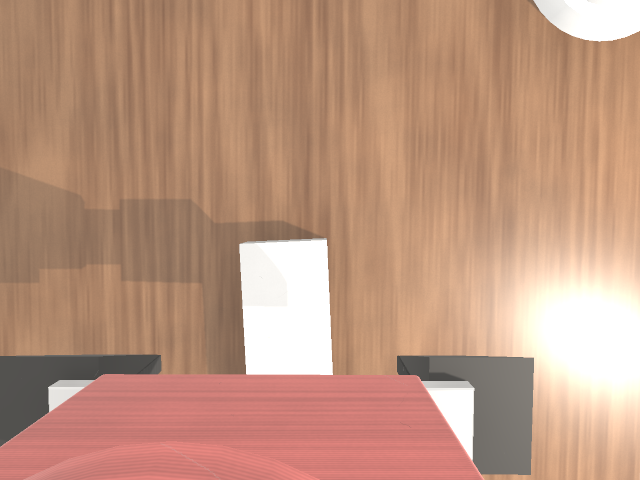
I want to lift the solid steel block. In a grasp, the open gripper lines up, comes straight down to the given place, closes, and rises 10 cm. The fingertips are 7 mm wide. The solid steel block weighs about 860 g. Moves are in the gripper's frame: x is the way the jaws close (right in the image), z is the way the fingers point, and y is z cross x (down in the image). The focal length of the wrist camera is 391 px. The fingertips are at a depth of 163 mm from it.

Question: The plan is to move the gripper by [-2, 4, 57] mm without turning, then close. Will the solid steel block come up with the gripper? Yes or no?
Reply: Yes
